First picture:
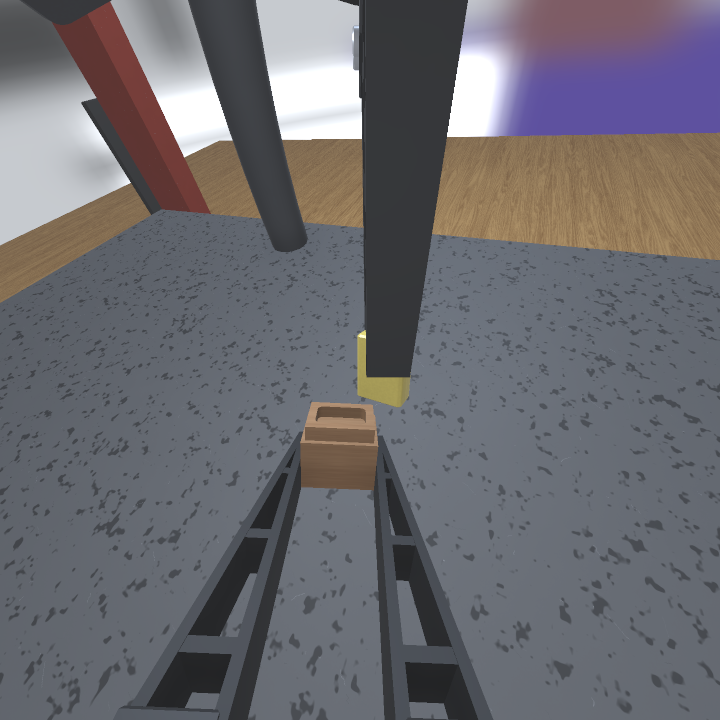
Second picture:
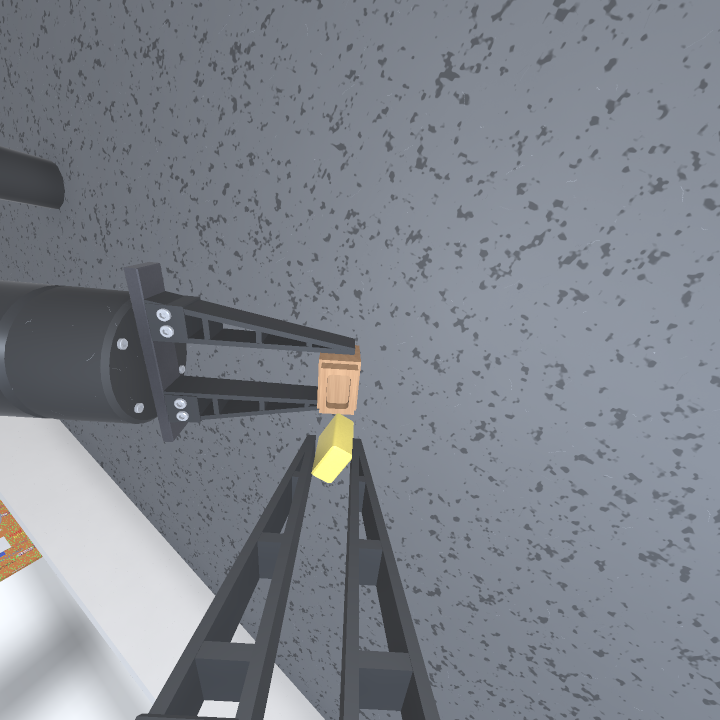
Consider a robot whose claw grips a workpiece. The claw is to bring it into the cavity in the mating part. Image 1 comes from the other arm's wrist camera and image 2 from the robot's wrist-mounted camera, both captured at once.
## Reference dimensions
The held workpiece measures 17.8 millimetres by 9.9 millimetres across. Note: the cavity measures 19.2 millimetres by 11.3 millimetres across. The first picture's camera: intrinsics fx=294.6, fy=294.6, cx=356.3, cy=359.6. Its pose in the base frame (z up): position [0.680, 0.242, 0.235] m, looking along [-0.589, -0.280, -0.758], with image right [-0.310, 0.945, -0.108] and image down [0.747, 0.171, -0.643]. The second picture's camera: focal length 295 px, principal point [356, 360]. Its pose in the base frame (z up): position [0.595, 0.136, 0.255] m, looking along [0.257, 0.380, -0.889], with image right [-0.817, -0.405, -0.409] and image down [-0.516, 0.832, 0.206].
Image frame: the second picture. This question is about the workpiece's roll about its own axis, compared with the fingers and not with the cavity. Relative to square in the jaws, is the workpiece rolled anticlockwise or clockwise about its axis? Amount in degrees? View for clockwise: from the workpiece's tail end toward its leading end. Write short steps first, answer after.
Across its leading end, its midline runs from [328, 425] to [343, 433]
Square in the fingers, that would run from [327, 428] to [344, 430]
So it's rolled about 29° clockwise
Answer: Clockwise, 29°
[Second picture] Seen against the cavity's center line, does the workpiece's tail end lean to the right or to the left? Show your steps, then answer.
Leading end at [336, 429]
20 mm back along its center line: [332, 457]
If it were straight, that would be at [334, 460]
The difference has a component of 2.3 px to the left
At about 2.38 px/mm, that's 2.3 / 2.38 = 1.0 mm
Its tail end leans asin(1.0 / 20) = 3° that way, so its leading end points to the right
Answer: Left
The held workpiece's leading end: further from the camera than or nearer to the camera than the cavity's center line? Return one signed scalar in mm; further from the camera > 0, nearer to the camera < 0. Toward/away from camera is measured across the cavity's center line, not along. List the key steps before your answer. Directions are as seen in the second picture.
The second picture: leading end at [336, 429], cavity at [338, 392]
The first picture: leading end at [382, 396], cavity at [341, 414]
Let g be the gap along the axis, d the offset away from the second picture's camera, and s the offset to the right in the second picture
s ≈ -0.2 mm
In the second picture it looks 17.8 mm out along the axis: 0.53 g + 0.85 d = 17.8
In the first picture it looks 7.4 mm out along the axis: 0.84 g + 0.54 s = 7.4
Solving: g = 8.9 mm, d = 15.4 mm
Answer: 15.4
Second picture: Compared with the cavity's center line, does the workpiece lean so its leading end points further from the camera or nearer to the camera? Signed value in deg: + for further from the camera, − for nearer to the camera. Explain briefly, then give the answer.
If it were straight, the workpiece would be seen about 39° from end-on
It's seen about 36° from end-on
Its tail end leans 39 - 36 = 3° nearer to the camera, so its leading end points further from the camera
Answer: 3
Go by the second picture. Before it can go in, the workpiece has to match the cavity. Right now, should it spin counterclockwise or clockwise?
counterclockwise
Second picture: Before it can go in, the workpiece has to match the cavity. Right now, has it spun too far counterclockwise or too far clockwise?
clockwise
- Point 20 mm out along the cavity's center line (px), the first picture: [343, 368]
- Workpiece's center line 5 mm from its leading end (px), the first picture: [383, 385]
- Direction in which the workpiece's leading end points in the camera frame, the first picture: [0.00, 0.90, 0.43]
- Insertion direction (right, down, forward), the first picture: [-0.05, 0.92, 0.38]
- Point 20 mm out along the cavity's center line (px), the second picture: [337, 417]
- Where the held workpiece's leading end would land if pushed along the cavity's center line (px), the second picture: [336, 418]
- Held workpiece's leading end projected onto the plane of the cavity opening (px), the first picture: [380, 416]
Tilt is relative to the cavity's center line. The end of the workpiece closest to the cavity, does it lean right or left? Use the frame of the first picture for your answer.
It leans right.
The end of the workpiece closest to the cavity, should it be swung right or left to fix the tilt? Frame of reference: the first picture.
It should be swung left.
